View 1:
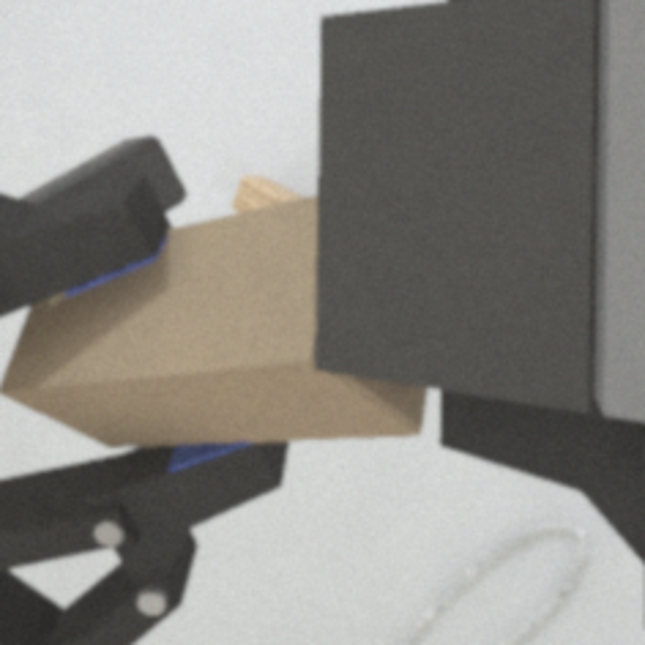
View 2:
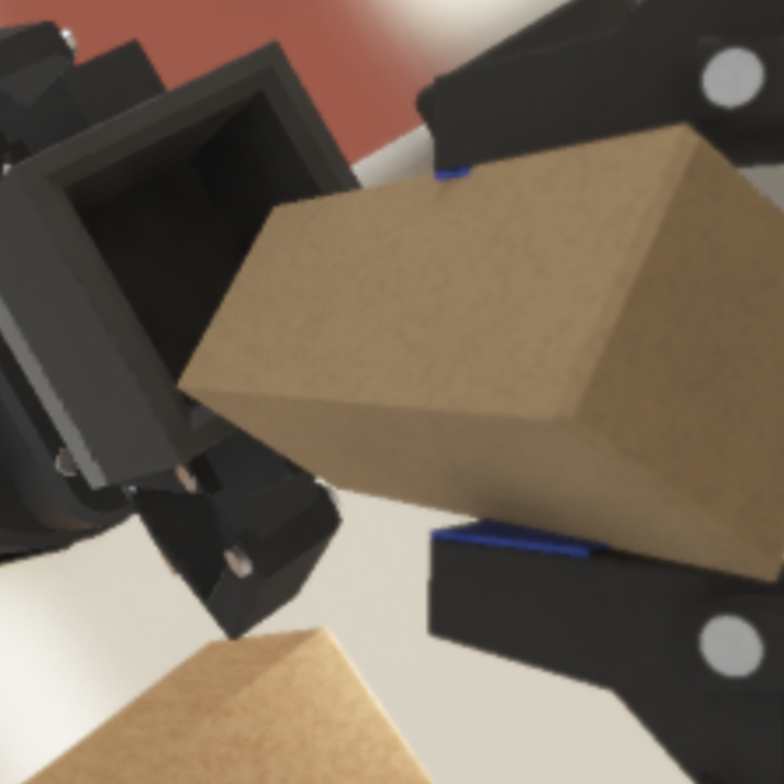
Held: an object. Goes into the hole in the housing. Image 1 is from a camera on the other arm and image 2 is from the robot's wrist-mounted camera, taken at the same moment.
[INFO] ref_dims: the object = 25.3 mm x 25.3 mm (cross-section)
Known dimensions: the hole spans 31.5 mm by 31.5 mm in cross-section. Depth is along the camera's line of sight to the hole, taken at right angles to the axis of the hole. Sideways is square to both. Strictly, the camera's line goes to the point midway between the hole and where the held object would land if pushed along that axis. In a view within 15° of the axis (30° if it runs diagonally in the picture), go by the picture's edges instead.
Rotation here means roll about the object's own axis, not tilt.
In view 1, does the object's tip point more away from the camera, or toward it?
toward

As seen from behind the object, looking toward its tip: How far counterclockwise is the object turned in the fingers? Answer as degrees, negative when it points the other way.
-29.8

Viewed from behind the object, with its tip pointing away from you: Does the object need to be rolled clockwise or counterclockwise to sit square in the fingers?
counterclockwise

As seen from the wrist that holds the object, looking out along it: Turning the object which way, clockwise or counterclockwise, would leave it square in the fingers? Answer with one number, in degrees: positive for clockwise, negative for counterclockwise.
-29.8
